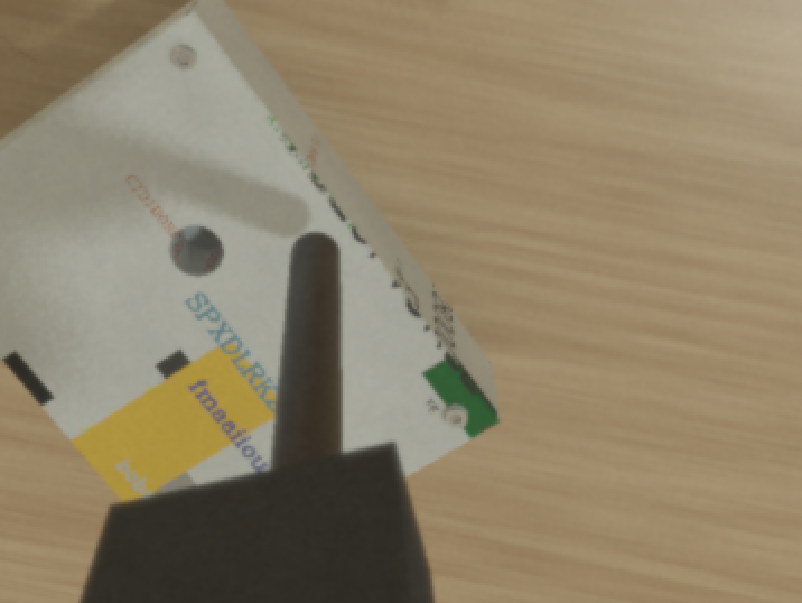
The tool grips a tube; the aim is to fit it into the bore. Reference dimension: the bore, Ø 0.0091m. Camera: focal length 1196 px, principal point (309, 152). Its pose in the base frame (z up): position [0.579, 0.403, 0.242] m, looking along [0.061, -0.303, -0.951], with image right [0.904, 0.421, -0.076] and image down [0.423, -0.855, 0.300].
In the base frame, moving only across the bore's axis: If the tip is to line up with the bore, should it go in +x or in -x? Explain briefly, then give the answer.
Move right ≈ -18.2 mm, along [0.99, 0.14, 0.00]
Move away from the camera ≈ 10.9 mm, along [0.14, -0.99, 0.00]
x: -18.2 × 0.99 + 10.9 × 0.14 = -16.5 mm
So: -x
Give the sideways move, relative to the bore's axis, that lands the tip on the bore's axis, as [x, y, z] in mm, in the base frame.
[-16.5, -13.3, 0.0]
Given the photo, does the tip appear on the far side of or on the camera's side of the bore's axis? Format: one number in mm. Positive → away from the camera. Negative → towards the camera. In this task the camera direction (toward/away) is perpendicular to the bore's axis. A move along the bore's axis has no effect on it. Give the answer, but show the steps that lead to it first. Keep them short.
Tip at (315, 255), bore at (196, 251)
Gap along the axis ≈ 12.7 mm
Pushed straight in, it lands at (321, 225)
Its miss has a component of 61.8 px towards the camera
Scale that way ≈ 5.66 px/mm
Offset = 61.8 / 5.66 = 10.9 mm
So: -10.9
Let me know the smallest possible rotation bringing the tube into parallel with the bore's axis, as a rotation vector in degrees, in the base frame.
[2, -2, 0]
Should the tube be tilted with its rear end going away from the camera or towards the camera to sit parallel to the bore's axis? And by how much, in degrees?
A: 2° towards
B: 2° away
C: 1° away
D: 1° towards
B
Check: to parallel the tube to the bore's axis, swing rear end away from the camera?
yes
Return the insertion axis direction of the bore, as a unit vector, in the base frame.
[0.00, 0.00, -1.00]
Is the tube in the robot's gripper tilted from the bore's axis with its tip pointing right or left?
left
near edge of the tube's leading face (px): (323, 232)
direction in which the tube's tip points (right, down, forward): [0.02, -0.28, 0.96]
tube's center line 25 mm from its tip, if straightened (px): (302, 327)
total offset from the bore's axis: 21.2 mm
